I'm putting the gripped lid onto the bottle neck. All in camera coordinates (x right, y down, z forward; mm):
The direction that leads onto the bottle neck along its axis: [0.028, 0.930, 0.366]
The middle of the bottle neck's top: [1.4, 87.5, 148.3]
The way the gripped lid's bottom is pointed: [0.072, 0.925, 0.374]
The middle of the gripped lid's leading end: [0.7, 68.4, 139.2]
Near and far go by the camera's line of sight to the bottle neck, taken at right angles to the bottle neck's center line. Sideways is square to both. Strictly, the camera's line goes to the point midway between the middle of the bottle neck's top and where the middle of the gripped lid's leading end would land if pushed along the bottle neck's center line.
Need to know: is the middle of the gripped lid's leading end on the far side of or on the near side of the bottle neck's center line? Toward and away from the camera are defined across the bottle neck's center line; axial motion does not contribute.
Near side

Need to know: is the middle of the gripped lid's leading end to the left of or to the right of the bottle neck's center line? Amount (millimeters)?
Left, 0.2 mm

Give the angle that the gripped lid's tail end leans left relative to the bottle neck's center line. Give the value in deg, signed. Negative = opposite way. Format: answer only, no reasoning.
3

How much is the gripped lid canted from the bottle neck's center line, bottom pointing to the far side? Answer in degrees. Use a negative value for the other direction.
1
